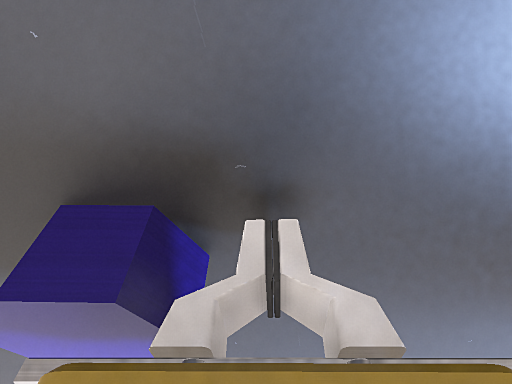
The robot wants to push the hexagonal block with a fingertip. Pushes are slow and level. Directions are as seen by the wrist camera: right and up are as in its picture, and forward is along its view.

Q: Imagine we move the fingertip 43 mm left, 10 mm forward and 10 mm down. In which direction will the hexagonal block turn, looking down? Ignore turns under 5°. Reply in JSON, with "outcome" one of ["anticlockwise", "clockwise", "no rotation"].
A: {"outcome": "no rotation"}
